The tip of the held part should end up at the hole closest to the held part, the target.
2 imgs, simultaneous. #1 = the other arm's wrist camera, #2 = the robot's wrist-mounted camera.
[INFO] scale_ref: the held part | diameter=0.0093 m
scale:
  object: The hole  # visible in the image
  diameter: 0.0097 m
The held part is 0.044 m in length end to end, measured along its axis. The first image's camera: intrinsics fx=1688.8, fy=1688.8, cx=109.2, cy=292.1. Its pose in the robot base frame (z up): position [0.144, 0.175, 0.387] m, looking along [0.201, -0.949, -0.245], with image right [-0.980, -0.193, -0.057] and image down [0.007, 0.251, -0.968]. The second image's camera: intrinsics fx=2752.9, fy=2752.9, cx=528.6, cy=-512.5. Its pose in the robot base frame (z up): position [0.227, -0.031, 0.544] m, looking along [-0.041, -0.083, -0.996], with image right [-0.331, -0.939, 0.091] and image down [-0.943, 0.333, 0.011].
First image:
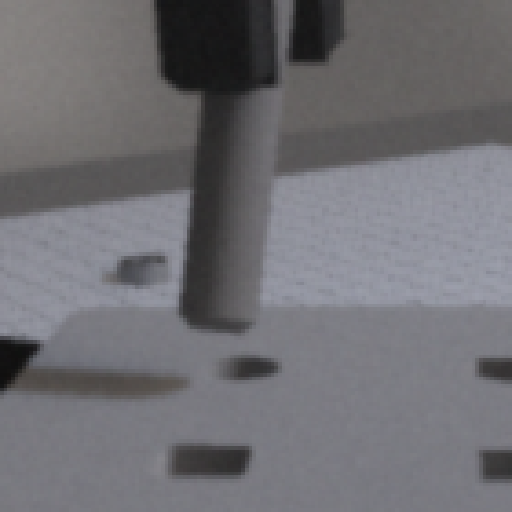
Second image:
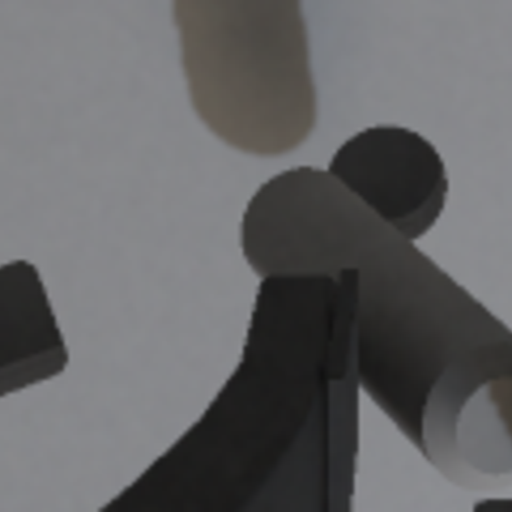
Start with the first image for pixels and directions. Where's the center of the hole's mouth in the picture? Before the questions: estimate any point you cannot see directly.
(240, 368)

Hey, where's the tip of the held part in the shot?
(216, 331)

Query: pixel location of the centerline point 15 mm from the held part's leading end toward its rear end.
(230, 203)

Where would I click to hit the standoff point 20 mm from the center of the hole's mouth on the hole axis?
(234, 206)

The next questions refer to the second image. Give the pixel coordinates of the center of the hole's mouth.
(386, 186)

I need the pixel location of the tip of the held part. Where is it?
(293, 221)

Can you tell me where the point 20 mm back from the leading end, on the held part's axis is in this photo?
(376, 302)

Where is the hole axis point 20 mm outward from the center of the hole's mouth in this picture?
(397, 260)

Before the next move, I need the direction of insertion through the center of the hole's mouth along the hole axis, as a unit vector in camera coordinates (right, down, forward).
[-0.09, -0.01, 1.00]

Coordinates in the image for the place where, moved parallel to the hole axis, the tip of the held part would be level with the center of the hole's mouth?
(293, 198)

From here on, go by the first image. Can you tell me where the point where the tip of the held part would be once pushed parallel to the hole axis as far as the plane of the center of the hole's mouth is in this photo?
(218, 386)

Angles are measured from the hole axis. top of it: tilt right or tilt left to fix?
left

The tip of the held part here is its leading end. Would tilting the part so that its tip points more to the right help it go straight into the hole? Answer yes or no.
yes

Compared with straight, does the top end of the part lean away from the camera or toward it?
away

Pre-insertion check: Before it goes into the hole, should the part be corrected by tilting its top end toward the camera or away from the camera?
Its top end should be tilted 14.0° toward the camera.

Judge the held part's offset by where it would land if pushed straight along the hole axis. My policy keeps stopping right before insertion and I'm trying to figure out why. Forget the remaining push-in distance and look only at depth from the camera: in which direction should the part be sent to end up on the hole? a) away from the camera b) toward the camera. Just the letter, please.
a

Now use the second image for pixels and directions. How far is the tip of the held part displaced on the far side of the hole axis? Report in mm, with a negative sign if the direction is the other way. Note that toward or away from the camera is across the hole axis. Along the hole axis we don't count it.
+0.1
